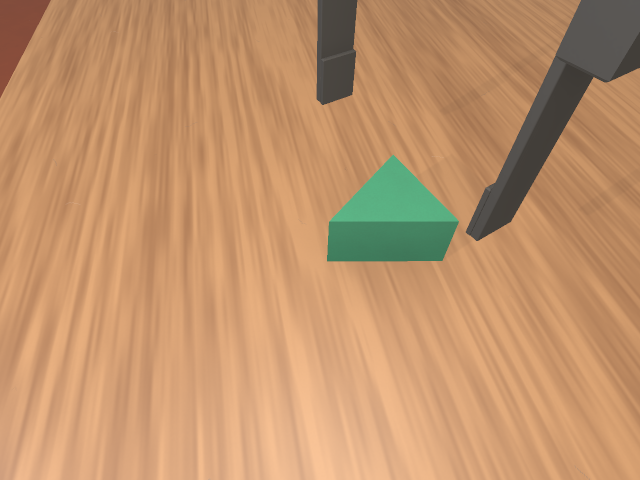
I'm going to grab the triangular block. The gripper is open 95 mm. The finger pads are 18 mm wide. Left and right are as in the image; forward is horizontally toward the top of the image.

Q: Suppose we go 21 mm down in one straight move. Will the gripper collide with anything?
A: No.
